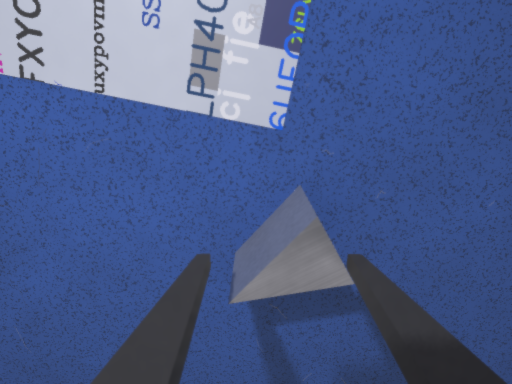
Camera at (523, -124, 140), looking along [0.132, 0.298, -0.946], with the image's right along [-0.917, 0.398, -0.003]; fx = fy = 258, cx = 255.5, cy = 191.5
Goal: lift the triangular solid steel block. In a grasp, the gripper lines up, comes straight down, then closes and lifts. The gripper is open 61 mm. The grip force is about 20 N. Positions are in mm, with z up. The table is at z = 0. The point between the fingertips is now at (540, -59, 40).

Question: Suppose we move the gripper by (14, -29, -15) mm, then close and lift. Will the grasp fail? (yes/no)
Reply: yes

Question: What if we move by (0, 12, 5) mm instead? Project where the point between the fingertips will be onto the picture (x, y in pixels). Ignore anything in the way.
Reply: (290, 289)
